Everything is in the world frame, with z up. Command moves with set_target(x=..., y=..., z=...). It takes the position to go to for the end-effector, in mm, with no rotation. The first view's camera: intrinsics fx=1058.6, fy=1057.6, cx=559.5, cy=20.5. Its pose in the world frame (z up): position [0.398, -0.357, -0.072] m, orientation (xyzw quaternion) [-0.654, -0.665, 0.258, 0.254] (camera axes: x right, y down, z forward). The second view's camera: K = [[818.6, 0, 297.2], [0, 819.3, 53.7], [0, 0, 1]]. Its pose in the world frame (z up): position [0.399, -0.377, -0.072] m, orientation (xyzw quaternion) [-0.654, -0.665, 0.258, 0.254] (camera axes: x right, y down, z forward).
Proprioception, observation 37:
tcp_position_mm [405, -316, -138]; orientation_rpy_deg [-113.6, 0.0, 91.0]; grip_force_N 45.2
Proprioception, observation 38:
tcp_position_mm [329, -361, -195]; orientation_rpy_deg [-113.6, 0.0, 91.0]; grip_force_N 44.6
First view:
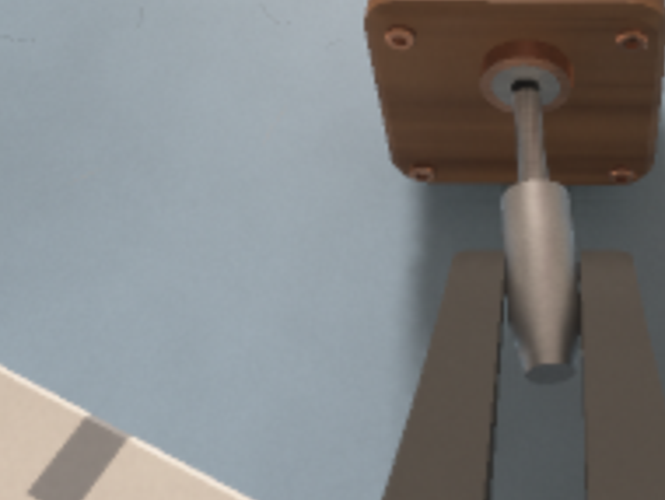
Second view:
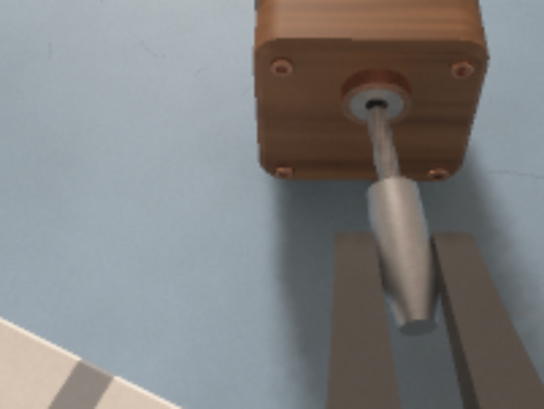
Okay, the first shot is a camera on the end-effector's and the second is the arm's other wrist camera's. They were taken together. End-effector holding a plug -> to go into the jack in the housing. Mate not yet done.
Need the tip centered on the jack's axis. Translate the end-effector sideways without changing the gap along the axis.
set_target(x=329, y=-361, z=-194)
